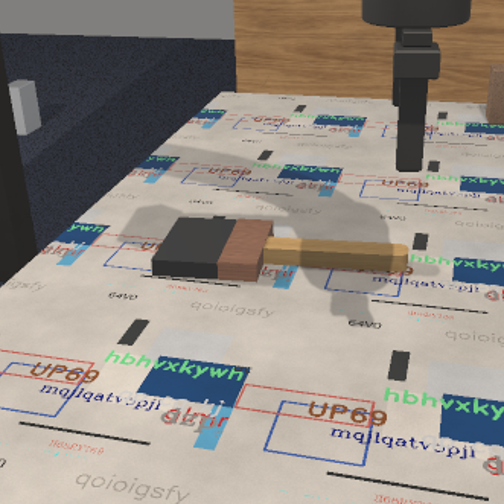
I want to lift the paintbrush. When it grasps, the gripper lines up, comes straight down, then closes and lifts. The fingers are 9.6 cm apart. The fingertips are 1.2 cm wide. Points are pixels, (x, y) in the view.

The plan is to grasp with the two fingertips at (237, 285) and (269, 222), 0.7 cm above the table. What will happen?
It's held firmly, and lifts cleanly.
